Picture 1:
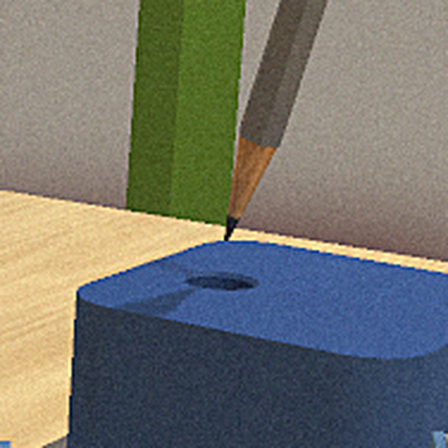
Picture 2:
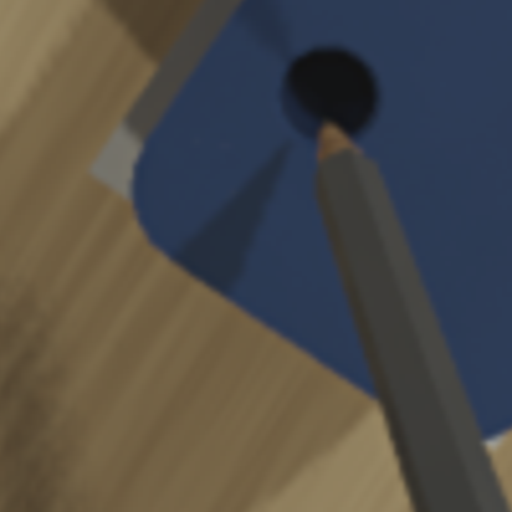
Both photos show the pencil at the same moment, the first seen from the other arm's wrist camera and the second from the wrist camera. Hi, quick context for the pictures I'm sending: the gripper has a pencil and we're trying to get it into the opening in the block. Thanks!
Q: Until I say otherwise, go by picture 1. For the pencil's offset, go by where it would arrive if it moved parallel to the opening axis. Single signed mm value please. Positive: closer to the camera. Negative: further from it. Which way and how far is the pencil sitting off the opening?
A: 1.5
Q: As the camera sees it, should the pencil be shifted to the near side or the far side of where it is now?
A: the far side
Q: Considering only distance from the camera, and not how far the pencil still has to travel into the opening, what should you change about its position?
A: Move it farther from the camera
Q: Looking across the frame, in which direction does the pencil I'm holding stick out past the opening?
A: To the right.
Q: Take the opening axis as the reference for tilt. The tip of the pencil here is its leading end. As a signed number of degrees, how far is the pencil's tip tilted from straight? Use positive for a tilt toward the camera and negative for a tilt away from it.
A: -7.8°
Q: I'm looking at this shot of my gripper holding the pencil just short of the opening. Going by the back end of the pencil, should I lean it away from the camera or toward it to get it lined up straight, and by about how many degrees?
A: Away from the camera, 7.8°
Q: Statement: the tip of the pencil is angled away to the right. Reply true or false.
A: false
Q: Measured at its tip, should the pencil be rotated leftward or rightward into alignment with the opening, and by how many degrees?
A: Rightward, 12.7°
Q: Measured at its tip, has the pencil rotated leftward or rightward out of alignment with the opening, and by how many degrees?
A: Leftward, 12.7°
